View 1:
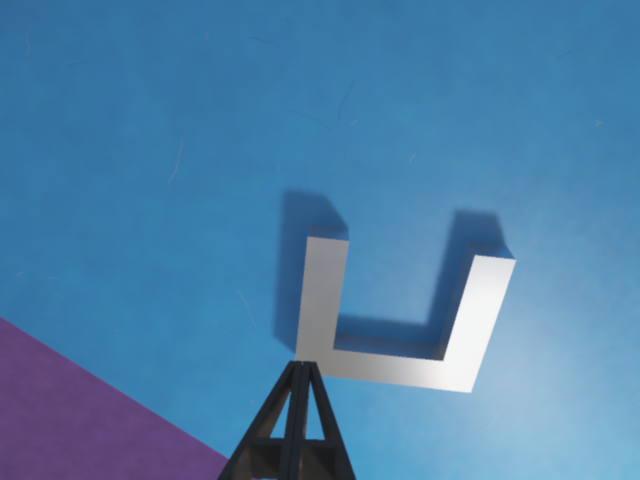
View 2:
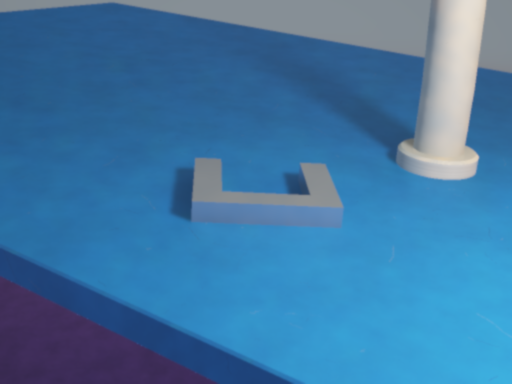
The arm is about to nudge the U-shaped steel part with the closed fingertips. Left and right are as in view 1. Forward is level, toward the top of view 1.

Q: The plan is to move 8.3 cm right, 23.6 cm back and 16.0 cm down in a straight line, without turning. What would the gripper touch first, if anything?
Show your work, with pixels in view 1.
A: Path of the gripper's tip: (302, 369) to (430, 458)
Height above the table: 19.6 cm to 3.6 cm
Nothing is in the way.
Answer: Nothing
